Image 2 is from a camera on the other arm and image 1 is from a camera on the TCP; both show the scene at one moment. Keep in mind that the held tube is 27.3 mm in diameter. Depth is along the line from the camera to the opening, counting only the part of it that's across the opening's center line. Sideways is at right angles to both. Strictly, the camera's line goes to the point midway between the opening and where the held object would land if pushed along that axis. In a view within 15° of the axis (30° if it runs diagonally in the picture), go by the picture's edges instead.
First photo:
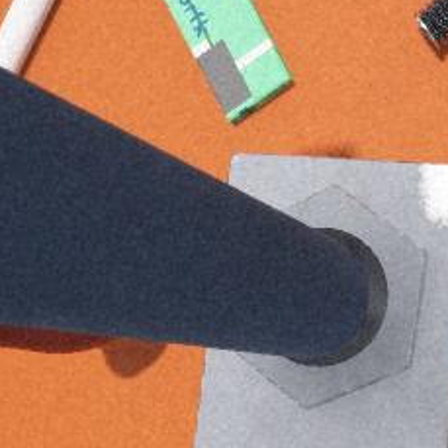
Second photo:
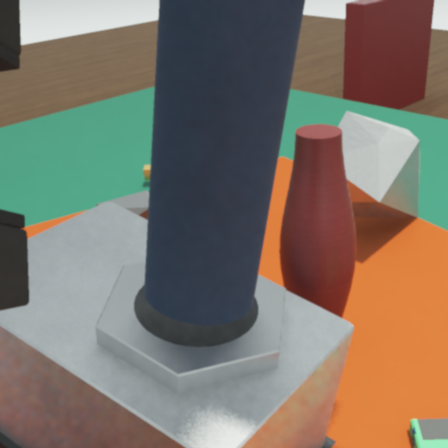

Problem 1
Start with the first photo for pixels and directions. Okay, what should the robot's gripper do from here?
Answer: Swing the held tube's back end 3° up in the image and 6° closer to the camera, pivoting on its tip. Then slide it straight in.
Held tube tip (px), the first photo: (310, 297)
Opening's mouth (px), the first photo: (319, 297)
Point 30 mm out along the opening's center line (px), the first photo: (279, 278)
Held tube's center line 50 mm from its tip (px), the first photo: (200, 264)
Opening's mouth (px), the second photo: (197, 305)
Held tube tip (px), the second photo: (199, 293)
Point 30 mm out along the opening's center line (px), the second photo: (202, 199)
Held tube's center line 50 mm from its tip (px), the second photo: (222, 89)
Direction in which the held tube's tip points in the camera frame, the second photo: [-0.17, 0.81, 0.57]
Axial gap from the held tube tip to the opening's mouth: 2.7 mm
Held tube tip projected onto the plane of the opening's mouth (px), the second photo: (199, 301)
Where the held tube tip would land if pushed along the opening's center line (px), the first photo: (313, 298)
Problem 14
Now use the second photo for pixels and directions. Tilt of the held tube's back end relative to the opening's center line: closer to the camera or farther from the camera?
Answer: Farther
